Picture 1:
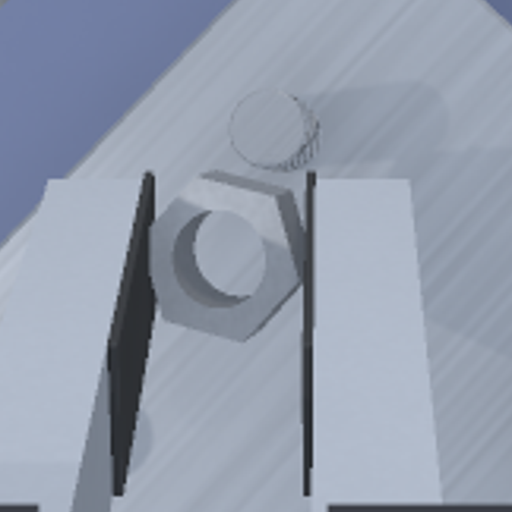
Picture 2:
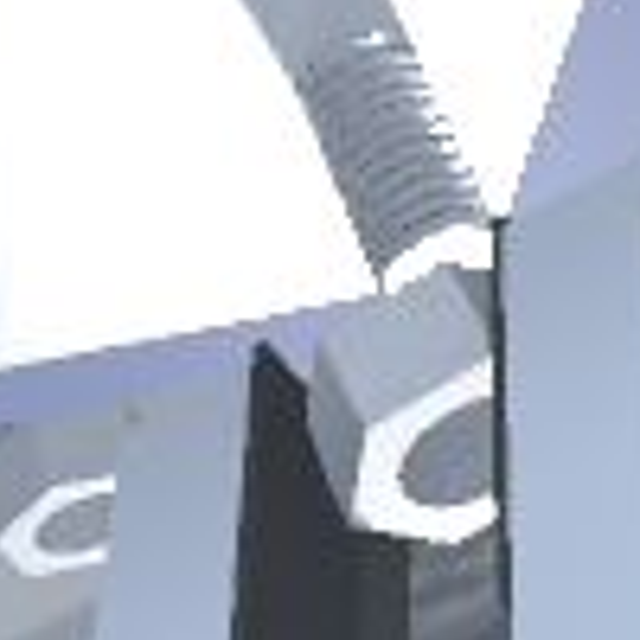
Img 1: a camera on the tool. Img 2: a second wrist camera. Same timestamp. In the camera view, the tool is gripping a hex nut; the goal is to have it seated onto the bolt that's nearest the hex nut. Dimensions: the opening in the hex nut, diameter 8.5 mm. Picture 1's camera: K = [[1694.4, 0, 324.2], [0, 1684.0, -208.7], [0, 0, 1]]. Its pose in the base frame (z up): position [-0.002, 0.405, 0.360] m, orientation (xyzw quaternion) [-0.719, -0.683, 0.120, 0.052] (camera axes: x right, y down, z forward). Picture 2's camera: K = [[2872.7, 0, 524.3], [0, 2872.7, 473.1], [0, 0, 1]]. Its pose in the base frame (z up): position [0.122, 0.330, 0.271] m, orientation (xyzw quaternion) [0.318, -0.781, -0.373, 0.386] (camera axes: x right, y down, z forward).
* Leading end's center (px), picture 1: (239, 248)
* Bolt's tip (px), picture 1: (267, 128)
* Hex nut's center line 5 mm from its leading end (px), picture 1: (224, 256)
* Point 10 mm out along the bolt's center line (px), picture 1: (252, 123)
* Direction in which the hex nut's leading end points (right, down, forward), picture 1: [0.21, 0.13, 0.97]
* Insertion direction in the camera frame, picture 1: [0.10, 0.24, 0.97]
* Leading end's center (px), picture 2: (423, 355)
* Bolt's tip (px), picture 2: (443, 269)
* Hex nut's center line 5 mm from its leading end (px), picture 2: (461, 425)
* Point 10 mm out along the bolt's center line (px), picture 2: (507, 414)
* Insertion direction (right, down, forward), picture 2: [-0.37, -0.83, 0.42]
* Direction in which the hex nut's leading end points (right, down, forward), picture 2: [-0.40, -0.74, 0.54]
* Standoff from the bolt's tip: 10.4 mm
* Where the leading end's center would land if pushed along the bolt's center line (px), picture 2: (355, 196)
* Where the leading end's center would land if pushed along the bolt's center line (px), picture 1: (255, 246)
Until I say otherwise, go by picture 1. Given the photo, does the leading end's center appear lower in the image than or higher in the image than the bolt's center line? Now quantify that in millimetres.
11.3 mm lower
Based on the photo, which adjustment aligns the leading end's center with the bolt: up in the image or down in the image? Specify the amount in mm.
11.3 mm up
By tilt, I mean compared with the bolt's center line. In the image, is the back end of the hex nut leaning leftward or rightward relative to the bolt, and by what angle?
Leftward, 6.5°
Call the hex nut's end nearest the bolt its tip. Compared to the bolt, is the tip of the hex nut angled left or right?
Right.
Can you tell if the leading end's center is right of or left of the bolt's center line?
Left
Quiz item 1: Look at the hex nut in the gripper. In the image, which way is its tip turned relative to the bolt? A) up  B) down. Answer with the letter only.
A
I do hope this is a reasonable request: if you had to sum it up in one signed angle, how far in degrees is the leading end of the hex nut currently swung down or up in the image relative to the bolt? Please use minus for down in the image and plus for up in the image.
+6.0°
